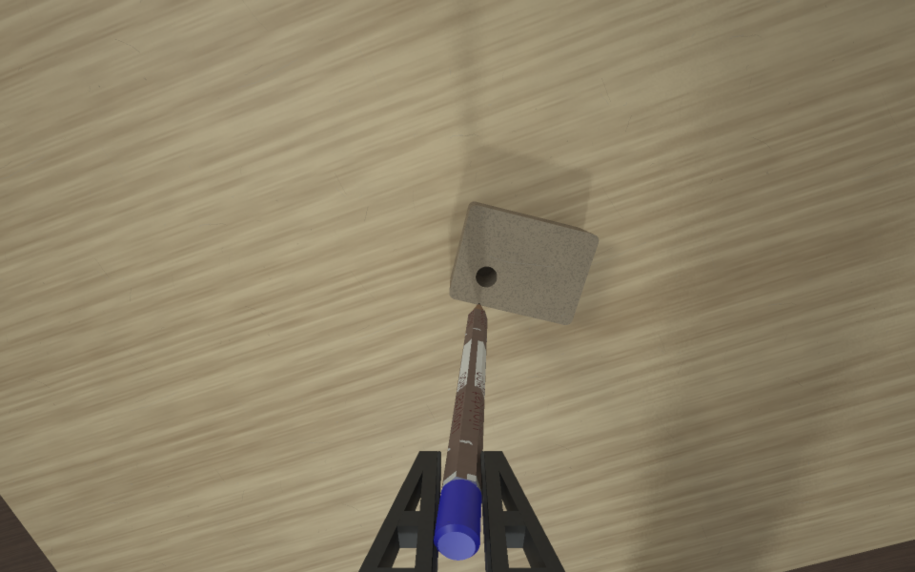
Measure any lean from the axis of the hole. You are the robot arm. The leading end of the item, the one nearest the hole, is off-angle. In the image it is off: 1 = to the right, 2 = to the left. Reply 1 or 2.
1
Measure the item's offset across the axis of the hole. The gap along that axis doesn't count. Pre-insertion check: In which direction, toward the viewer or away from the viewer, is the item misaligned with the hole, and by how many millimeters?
Away from the viewer, 13.7 mm
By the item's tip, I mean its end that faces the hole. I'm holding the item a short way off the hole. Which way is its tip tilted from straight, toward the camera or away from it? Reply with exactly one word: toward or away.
toward
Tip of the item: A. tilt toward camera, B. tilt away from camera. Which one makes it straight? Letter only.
B
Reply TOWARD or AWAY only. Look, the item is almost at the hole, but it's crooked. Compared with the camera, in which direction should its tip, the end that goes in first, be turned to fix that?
AWAY
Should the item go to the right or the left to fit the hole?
It should go to the right.
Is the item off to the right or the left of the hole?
It's off to the left.
